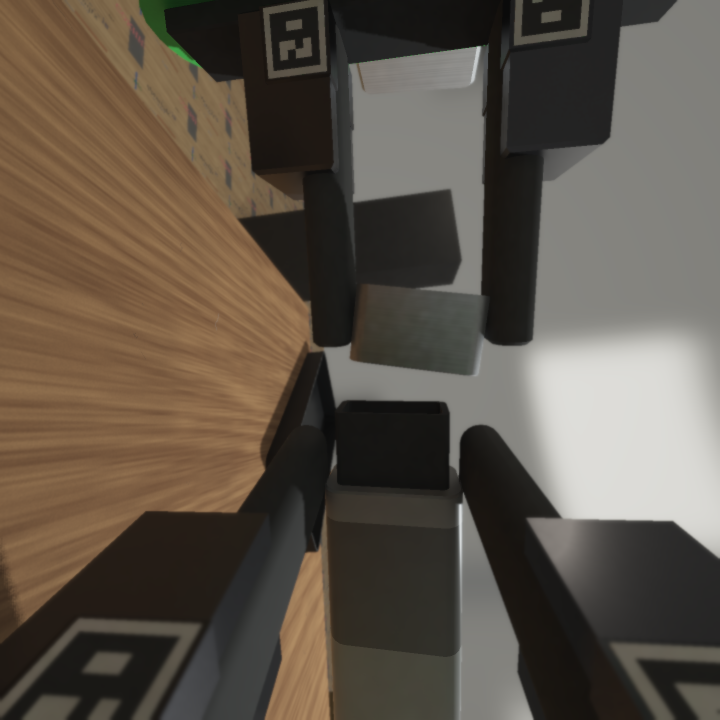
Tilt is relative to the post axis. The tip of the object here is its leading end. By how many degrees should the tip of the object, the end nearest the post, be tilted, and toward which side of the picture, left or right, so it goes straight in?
7.4° to the right
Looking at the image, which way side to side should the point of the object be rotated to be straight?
Right
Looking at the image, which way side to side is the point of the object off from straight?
Left
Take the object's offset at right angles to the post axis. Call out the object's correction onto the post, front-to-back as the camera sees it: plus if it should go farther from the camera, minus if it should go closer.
-5.9 mm
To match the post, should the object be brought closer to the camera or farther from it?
Closer
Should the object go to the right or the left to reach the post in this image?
The left
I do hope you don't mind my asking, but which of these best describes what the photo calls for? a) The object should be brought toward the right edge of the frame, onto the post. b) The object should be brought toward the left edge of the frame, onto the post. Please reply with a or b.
b
